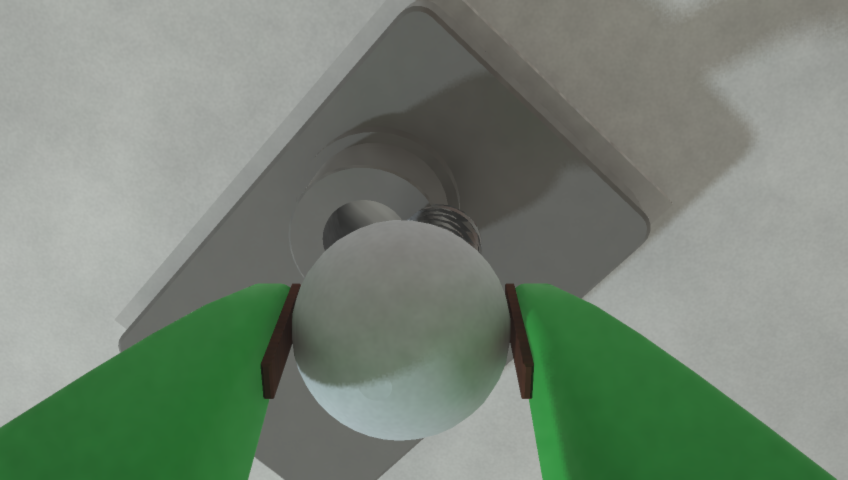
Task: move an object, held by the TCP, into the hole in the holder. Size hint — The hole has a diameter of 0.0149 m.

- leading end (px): [442, 242]
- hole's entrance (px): [365, 241]
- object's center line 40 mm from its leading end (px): [385, 363]
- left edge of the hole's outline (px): [323, 230]
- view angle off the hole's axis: 23 degrees
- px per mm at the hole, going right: 5.9
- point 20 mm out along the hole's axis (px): [346, 291]
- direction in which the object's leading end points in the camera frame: [0.19, -0.37, 0.91]
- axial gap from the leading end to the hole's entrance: 2.1 mm
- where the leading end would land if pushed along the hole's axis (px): [442, 237]
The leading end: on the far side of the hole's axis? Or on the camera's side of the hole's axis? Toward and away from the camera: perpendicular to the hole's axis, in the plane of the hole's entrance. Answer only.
camera's side
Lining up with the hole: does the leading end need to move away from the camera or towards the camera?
away
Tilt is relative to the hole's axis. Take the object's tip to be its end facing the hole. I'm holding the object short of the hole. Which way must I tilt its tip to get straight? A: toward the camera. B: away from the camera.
B
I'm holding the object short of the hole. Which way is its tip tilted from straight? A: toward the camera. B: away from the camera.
A
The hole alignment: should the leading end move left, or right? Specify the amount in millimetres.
left, 12.4 mm
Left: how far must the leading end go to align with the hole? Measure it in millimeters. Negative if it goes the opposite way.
12.4
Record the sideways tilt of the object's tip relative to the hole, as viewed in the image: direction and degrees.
Right, 7°
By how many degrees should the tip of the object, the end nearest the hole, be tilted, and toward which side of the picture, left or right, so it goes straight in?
7° to the left
